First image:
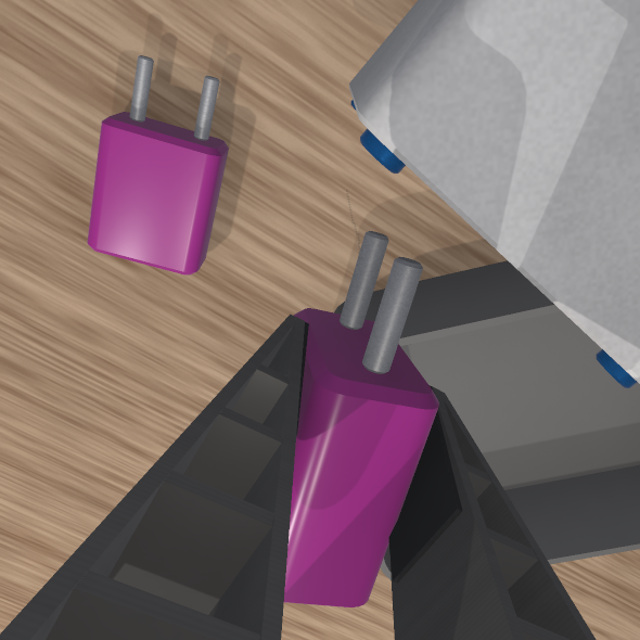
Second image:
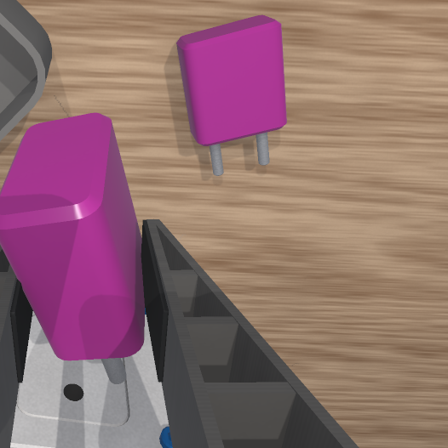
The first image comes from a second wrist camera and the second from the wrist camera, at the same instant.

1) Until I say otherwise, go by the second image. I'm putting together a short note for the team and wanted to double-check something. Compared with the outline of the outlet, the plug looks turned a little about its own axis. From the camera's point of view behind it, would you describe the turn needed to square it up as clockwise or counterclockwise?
Counterclockwise
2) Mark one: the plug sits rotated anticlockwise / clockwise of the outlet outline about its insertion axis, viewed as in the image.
clockwise
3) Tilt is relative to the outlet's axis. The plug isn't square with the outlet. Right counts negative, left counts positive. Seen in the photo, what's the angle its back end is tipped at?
22.8°
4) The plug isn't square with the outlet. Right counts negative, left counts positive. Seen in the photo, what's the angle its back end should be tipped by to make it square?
-22.8°
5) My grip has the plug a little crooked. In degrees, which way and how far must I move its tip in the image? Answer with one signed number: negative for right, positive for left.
22.8°
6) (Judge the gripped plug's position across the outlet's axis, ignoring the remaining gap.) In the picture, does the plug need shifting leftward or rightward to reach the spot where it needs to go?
It needs shifting leftward.
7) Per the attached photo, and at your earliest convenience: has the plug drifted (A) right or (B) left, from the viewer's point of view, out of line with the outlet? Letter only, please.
A
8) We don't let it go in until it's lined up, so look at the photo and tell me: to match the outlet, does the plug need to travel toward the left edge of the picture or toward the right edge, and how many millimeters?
Toward the left edge, 10 mm
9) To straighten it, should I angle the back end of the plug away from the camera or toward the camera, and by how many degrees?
Away from the camera, 14.1 degrees
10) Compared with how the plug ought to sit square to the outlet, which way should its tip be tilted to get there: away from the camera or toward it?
Toward it
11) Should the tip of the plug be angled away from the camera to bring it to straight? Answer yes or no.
no
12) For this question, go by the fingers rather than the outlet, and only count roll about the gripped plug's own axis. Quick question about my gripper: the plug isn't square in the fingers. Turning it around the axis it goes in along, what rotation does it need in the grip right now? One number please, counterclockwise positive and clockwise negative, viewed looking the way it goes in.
6.3°
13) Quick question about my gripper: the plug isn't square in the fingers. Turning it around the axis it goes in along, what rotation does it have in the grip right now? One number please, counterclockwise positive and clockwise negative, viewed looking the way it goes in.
-6.3°
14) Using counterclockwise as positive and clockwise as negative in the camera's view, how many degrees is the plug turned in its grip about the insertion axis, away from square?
-6.3°
